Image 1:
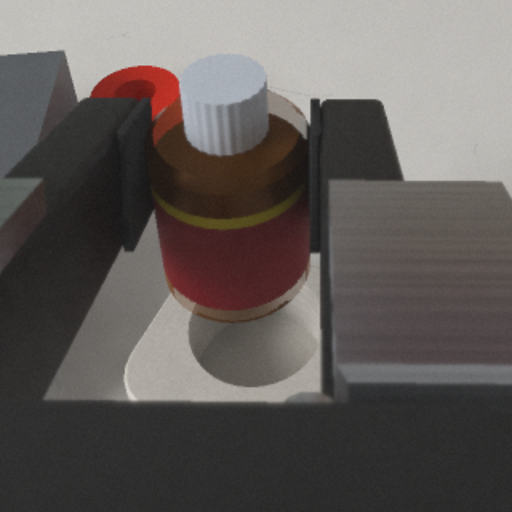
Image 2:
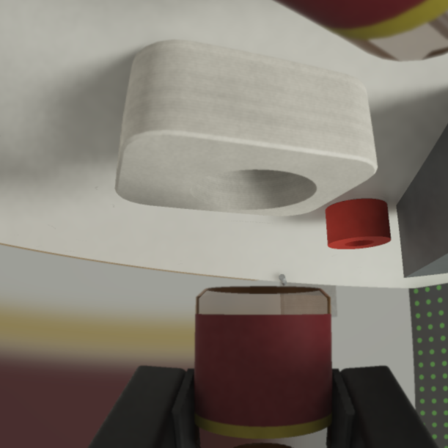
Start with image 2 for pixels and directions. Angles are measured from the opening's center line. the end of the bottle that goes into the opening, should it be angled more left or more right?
left
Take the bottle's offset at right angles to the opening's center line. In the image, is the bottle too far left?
No
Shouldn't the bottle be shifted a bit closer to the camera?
No
